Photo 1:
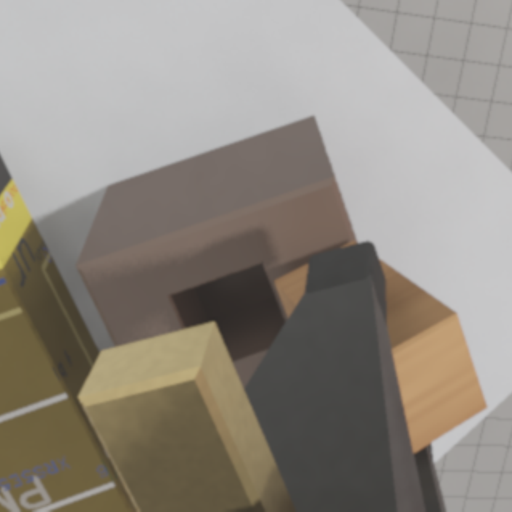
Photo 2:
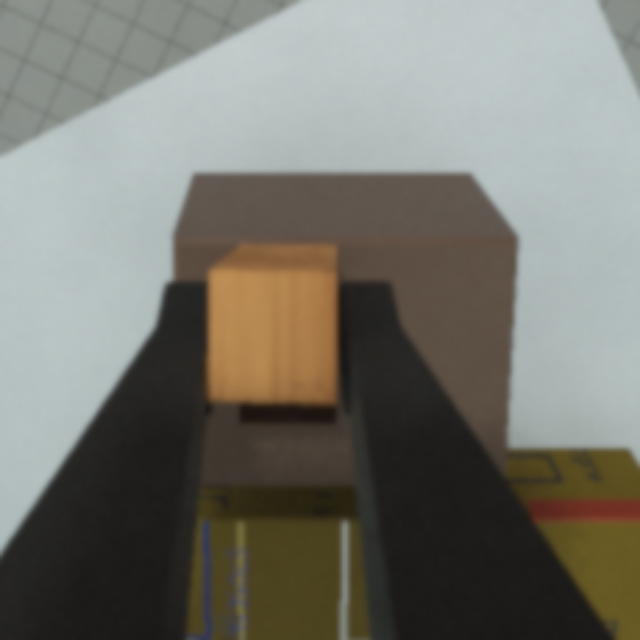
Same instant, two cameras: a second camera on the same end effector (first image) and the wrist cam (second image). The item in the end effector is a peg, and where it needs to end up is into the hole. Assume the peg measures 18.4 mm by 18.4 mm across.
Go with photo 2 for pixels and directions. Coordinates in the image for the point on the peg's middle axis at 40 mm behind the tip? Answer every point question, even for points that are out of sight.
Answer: [273, 332]
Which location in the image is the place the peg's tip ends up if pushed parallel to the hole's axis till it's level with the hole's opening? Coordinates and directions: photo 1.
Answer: [325, 287]
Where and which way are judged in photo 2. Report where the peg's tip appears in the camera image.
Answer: [288, 293]
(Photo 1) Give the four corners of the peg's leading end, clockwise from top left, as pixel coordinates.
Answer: [276, 281], [351, 243], [376, 314], [304, 352]
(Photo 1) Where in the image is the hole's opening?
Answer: [233, 319]
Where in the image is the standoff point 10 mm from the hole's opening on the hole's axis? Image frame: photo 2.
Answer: [287, 407]
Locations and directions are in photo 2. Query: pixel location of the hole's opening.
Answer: [287, 379]
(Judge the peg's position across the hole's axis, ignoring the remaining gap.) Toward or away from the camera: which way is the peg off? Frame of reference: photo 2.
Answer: Toward the camera
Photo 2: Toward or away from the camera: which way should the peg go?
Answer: Away from the camera
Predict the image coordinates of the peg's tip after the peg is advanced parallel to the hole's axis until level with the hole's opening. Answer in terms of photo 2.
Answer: [288, 283]
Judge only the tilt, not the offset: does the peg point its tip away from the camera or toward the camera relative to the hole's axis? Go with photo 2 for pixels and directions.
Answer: away
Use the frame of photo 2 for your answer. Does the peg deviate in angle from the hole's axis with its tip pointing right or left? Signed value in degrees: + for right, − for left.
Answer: 3
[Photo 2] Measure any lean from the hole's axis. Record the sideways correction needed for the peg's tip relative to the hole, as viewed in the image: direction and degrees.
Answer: Left, 3°
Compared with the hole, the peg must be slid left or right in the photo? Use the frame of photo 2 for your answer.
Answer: Left
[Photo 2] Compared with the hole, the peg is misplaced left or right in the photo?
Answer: Right
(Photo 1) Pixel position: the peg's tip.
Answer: [328, 298]
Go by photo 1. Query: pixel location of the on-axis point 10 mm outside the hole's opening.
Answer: [233, 346]
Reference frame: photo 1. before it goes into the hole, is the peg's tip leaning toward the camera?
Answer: no
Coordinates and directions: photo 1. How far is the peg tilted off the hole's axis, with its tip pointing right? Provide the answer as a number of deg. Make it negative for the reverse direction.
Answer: -15
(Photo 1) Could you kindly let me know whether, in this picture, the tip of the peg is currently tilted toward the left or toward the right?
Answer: The tip is tilted toward the left.
